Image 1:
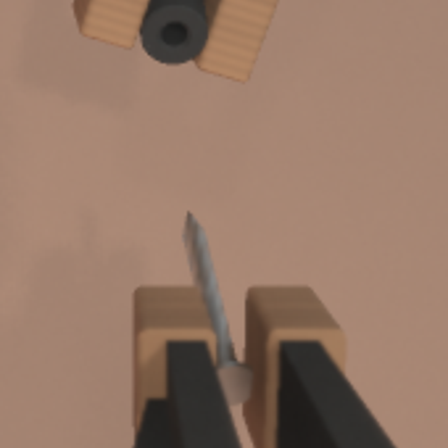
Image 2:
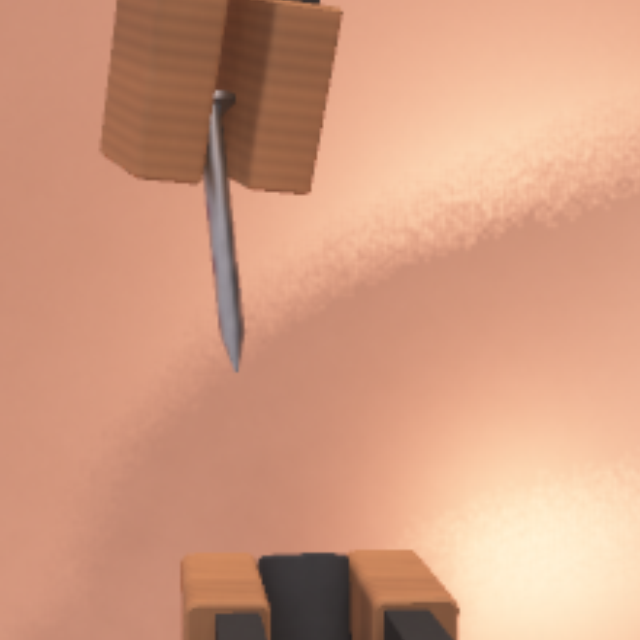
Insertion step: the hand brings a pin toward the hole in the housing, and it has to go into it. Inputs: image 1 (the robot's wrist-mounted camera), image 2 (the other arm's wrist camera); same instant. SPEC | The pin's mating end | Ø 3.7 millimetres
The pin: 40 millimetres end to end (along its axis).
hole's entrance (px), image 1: x=174, y=36
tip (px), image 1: x=188, y=212
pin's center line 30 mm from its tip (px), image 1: x=218, y=339
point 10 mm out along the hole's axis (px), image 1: x=177, y=67
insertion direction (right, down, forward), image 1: [0.00, -0.67, 0.74]
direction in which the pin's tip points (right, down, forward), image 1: [-0.09, -0.66, 0.74]
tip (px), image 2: x=236, y=372
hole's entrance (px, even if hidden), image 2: x=303, y=555
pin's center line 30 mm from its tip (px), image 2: x=214, y=166
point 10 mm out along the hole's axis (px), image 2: x=301, y=479
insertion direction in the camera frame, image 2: [0.02, 1.00, -0.07]
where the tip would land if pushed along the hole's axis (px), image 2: x=241, y=563
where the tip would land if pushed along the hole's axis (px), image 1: x=180, y=118
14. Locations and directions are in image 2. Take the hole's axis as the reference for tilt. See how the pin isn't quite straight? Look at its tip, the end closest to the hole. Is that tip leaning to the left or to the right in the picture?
Right
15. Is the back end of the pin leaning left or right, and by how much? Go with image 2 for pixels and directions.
Left, 4.7°
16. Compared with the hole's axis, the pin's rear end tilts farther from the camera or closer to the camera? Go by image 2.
closer
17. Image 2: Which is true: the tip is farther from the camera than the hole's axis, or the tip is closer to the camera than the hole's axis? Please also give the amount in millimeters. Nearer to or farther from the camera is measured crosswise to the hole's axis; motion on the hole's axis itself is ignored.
farther, 15.0 mm
